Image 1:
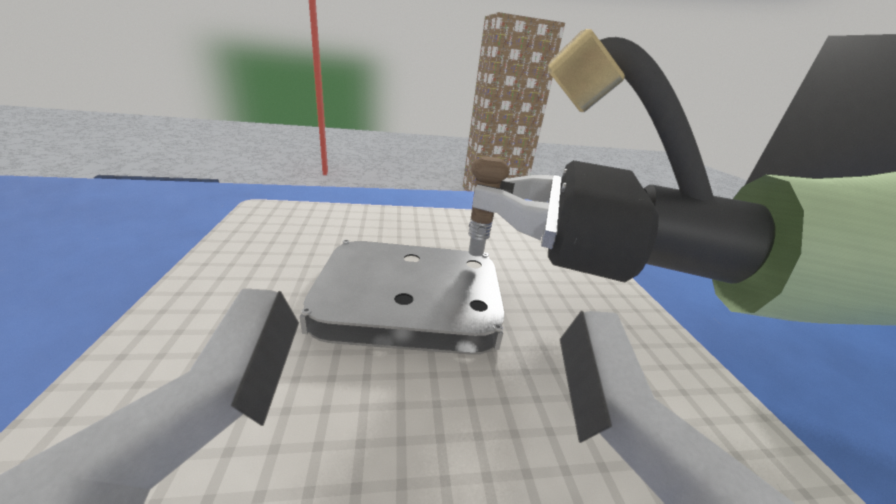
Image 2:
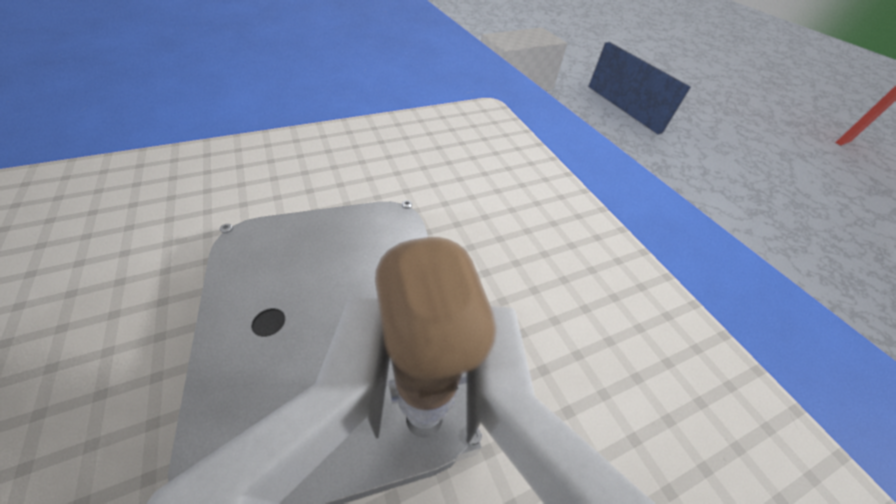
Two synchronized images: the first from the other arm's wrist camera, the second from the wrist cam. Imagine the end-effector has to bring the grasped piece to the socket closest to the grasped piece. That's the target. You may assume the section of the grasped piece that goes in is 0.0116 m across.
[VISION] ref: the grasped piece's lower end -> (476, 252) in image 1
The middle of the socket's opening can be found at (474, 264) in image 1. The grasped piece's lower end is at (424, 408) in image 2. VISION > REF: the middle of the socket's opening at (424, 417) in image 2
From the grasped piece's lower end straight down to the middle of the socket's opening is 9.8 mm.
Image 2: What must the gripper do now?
It's lined up and straight, so slide it straight in.
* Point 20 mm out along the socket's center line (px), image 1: (478, 240)
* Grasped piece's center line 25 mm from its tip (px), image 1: (481, 221)
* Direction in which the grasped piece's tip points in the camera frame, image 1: [-0.11, 0.86, 0.49]
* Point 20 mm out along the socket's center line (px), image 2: (425, 398)
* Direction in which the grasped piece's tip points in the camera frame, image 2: [-0.07, 0.63, 0.77]
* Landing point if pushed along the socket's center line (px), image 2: (424, 416)
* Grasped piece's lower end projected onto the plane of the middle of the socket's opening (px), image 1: (474, 264)
